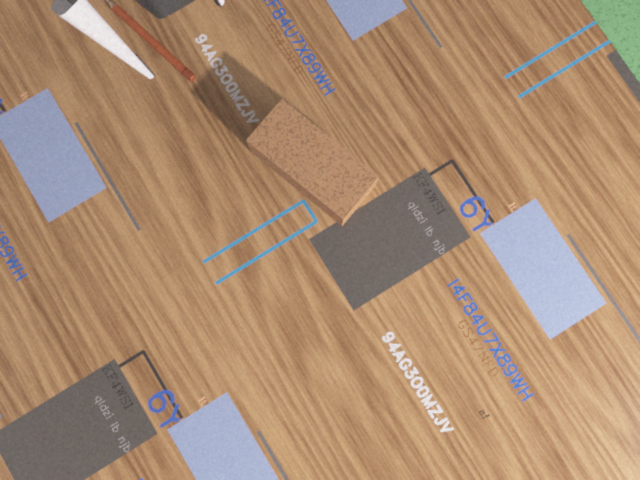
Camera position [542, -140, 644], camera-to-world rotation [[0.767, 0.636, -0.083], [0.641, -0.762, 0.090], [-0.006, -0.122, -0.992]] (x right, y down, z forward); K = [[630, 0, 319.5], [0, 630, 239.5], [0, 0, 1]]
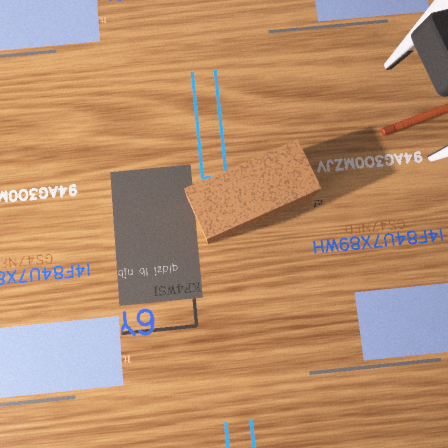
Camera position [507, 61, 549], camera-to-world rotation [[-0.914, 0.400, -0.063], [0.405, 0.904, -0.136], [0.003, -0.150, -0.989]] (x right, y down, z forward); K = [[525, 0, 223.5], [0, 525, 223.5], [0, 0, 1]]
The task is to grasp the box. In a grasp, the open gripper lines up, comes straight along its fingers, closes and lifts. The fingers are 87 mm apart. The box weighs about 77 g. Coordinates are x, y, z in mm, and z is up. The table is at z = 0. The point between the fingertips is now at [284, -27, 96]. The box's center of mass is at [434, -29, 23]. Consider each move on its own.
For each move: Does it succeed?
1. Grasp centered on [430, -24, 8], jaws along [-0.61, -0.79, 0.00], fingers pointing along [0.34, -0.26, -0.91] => No
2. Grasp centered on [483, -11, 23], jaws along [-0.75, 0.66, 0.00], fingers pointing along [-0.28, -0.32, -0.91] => No
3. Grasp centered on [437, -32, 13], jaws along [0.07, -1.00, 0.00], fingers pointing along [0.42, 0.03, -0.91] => Yes
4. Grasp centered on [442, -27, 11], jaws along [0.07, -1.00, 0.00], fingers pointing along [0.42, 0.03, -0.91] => Yes
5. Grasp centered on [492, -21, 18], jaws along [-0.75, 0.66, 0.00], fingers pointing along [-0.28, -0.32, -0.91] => No
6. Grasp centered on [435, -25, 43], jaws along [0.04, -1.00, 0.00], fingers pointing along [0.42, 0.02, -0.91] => Yes
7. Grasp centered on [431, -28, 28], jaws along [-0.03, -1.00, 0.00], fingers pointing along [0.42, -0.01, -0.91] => Yes
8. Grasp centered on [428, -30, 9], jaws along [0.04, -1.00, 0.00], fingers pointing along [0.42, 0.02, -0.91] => Yes
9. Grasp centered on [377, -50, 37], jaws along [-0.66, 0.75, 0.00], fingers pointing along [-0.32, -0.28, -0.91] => No
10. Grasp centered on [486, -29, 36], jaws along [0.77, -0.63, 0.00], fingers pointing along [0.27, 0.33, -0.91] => No
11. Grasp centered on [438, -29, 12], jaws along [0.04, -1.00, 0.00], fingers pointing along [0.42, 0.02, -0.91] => Yes
